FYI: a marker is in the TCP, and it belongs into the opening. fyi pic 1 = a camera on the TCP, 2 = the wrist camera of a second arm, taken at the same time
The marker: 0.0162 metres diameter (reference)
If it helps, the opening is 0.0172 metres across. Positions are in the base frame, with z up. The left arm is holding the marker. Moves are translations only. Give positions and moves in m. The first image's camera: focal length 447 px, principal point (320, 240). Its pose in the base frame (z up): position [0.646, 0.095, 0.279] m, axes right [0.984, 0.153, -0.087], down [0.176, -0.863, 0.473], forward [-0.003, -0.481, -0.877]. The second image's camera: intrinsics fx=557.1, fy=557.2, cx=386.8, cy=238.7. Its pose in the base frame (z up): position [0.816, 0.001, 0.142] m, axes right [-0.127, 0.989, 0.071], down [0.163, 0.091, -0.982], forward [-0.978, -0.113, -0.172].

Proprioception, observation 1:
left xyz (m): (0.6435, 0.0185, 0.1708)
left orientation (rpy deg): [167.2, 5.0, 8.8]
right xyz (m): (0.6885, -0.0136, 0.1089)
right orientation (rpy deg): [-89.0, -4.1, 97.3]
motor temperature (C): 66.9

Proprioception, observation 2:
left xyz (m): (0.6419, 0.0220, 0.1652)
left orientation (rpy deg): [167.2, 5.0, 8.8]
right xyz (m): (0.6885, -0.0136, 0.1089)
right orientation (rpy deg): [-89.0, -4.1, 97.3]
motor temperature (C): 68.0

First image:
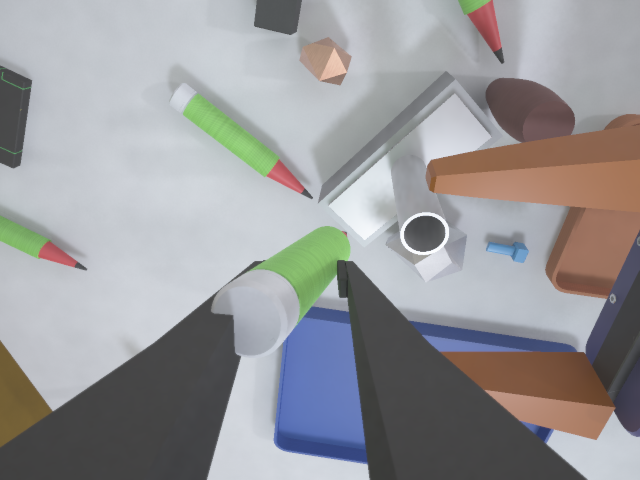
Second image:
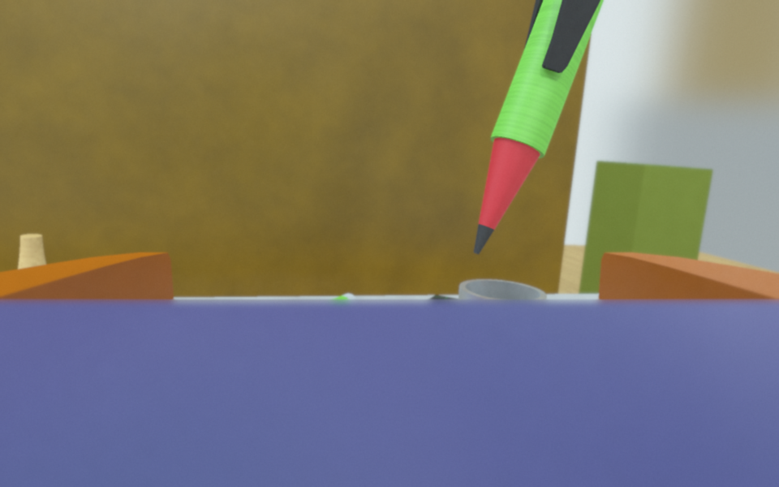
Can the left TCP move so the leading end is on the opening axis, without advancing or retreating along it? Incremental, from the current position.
(0.0327, 0.0053, 0.0000)

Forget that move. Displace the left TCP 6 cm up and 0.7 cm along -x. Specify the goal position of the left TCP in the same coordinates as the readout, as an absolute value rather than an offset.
(0.6349, 0.0220, 0.2252)
